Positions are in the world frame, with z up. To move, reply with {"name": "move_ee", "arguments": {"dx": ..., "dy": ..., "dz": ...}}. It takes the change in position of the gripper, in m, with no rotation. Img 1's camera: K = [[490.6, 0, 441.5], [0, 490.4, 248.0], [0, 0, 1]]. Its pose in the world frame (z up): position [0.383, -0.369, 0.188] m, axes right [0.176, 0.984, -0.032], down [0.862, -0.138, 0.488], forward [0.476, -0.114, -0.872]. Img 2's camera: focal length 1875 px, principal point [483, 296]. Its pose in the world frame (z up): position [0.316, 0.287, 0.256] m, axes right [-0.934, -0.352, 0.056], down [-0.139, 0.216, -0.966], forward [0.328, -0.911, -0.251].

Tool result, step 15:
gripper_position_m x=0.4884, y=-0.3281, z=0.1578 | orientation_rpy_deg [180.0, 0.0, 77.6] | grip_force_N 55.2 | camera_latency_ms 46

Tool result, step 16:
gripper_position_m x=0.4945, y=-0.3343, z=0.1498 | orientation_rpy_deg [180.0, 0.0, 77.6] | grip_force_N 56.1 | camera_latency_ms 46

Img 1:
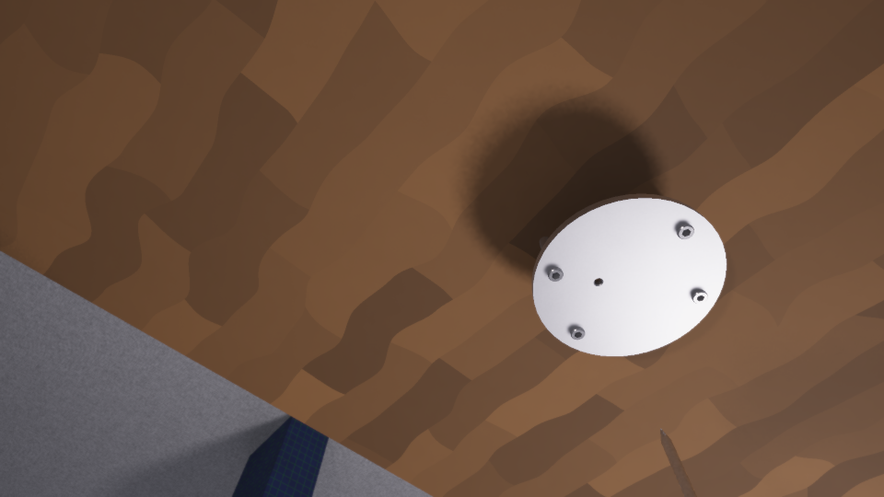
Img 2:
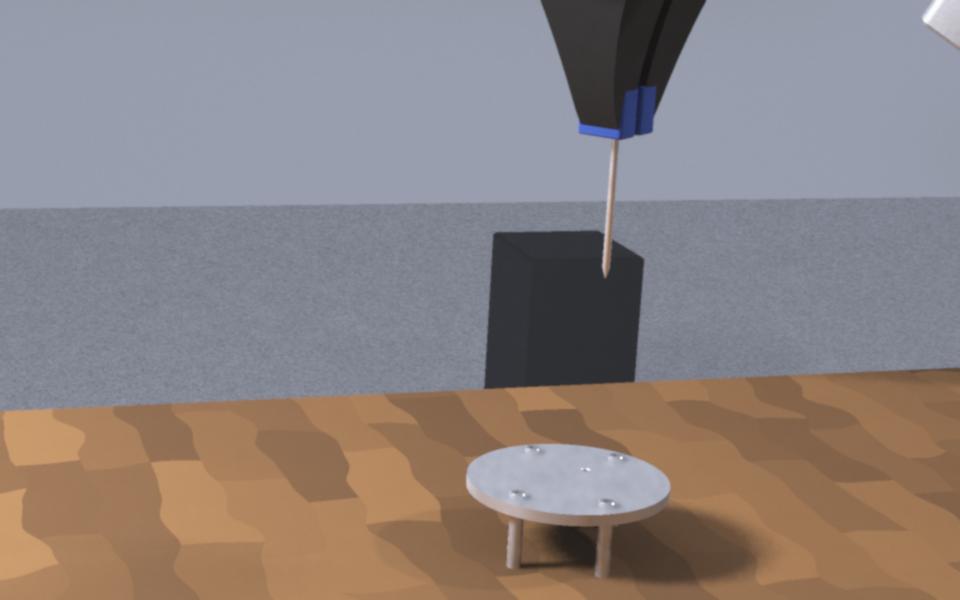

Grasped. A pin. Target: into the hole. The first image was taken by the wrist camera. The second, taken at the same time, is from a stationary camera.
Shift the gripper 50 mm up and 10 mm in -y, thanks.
{"name": "move_ee", "arguments": {"dx": 0.0000, "dy": -0.0100, "dz": 0.0500}}

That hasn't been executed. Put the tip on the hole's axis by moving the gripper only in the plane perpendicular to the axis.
{"name": "move_ee", "arguments": {"dx": 0.0017, "dy": 0.0015, "dz": 0.0000}}

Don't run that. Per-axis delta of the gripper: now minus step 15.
x=0.0061, y=-0.0062, z=-0.0080

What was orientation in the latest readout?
[180.0, 0.0, 77.6]
